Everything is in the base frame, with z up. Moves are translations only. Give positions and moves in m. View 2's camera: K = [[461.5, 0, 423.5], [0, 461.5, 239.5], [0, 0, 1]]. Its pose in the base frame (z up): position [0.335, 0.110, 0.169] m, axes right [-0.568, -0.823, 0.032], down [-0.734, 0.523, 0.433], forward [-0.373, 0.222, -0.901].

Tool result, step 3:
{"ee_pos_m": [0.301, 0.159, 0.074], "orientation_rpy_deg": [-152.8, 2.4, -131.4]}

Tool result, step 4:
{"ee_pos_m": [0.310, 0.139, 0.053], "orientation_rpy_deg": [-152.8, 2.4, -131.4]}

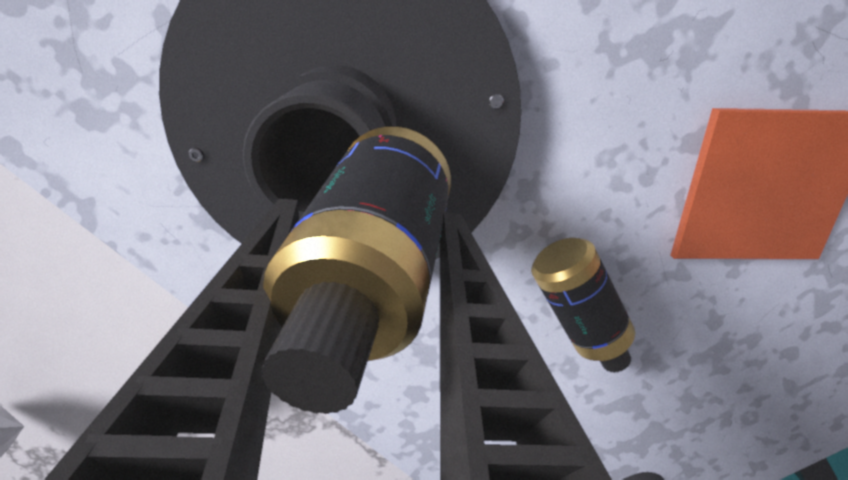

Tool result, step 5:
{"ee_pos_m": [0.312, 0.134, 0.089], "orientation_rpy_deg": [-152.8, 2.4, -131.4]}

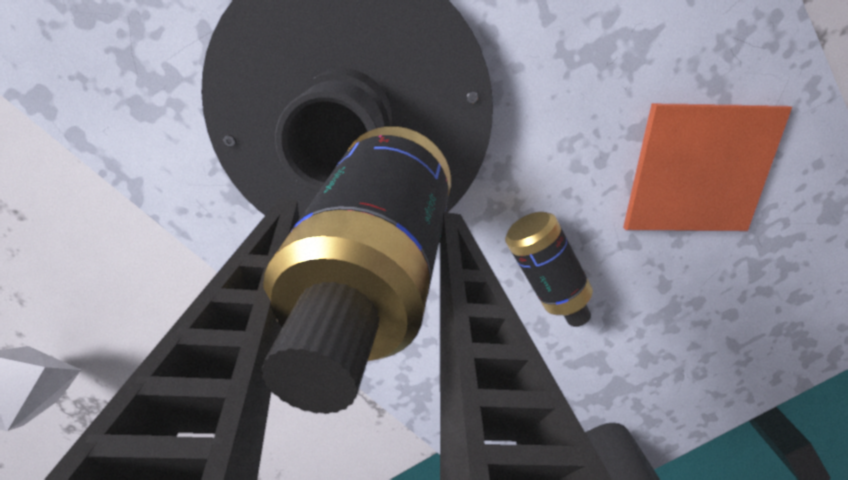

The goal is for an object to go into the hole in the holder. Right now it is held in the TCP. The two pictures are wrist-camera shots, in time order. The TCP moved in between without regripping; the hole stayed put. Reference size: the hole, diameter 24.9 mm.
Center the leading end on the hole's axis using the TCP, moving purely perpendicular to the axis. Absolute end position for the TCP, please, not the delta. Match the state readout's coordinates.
[0.322, 0.153, 0.089]
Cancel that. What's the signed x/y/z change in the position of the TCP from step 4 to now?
[0.002, -0.005, 0.036]
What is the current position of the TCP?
[0.312, 0.134, 0.089]
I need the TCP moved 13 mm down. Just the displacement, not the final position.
[0.000, 0.000, -0.013]
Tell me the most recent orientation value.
[-152.8, 2.4, -131.4]
